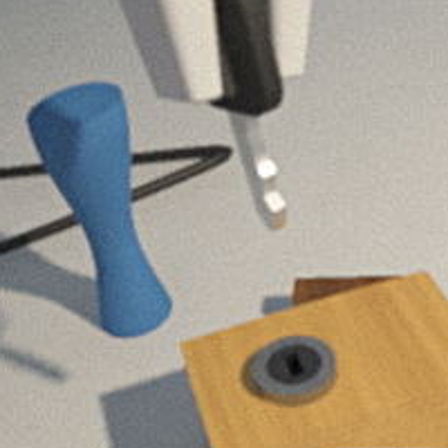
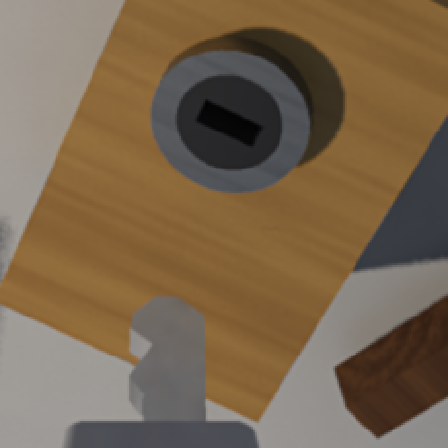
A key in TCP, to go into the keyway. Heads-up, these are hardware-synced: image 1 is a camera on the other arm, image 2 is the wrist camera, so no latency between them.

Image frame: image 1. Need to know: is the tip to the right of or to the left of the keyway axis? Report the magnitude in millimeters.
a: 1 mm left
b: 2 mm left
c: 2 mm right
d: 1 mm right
d

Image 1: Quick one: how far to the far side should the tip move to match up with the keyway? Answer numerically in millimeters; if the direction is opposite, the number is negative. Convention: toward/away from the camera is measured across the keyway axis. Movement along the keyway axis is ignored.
0

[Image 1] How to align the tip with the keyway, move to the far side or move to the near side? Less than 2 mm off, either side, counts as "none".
none

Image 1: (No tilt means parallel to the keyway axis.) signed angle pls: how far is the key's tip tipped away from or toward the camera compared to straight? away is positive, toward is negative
-8°

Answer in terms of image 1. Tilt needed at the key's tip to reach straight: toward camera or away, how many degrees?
Away, 8°

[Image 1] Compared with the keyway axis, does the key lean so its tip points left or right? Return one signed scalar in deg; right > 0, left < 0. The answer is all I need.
7

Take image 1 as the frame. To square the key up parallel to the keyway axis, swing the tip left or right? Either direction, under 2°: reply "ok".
Left

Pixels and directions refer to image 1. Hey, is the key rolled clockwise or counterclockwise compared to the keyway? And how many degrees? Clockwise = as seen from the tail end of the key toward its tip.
20° counterclockwise

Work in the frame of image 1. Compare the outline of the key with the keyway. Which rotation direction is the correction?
Clockwise

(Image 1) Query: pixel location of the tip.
(276, 227)

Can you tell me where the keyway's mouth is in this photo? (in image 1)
(294, 364)

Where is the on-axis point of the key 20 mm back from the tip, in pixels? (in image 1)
(250, 137)

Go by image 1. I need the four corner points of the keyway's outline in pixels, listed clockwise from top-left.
(282, 355), (295, 351), (306, 373), (292, 377)

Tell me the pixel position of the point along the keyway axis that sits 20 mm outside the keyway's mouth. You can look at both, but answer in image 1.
(283, 298)

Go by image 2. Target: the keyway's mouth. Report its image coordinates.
(229, 123)

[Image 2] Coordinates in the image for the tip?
(166, 308)

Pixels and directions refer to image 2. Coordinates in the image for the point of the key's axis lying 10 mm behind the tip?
(165, 369)

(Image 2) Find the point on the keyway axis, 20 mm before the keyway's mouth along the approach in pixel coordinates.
(201, 207)

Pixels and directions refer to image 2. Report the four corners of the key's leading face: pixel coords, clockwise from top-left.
(156, 296), (178, 297), (176, 320), (155, 319)

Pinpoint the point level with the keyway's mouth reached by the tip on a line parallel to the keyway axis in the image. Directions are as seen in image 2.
(226, 128)

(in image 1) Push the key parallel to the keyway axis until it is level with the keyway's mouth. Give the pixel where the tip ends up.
(297, 363)
